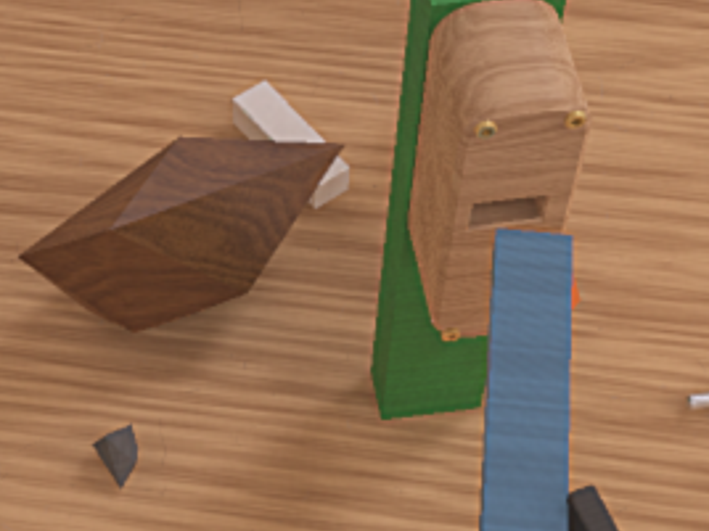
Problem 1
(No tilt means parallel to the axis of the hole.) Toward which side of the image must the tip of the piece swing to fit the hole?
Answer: Left
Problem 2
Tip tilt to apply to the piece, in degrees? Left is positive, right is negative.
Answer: +14°
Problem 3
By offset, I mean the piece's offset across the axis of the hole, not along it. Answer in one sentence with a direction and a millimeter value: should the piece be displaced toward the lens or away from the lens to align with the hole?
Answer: It should be displaced 6.8 mm away from the lens.
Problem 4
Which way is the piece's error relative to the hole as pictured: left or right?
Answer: Right
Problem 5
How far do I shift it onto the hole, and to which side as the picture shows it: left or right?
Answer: 3.9 mm to the left
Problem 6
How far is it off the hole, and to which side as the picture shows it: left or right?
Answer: 3.9 mm to the right
